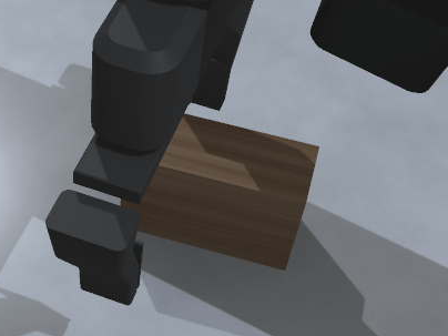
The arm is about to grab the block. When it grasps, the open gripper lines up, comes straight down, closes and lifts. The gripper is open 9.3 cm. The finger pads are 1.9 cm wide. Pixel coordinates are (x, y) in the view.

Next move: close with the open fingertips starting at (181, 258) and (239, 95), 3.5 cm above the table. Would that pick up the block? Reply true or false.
true
